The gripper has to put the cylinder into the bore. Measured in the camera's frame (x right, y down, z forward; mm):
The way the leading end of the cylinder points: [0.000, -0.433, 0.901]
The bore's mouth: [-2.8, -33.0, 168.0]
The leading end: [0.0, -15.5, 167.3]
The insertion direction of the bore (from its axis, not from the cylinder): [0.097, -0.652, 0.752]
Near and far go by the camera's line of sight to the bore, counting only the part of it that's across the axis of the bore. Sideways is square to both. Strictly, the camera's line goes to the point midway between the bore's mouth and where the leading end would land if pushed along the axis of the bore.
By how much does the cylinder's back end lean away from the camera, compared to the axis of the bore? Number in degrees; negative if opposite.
-16
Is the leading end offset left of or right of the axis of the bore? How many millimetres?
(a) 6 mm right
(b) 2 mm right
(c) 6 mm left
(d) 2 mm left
a
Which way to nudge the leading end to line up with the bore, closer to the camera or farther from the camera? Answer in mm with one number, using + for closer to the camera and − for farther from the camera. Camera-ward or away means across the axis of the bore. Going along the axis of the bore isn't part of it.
+12
